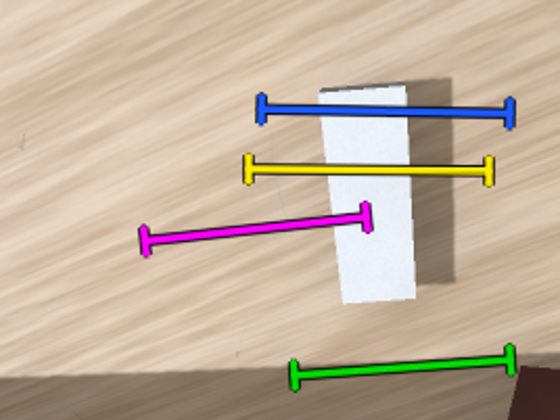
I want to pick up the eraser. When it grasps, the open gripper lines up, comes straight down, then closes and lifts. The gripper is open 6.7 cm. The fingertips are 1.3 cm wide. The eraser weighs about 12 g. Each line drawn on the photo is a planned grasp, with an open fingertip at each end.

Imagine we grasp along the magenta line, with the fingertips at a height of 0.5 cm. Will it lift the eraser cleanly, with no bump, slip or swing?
No.
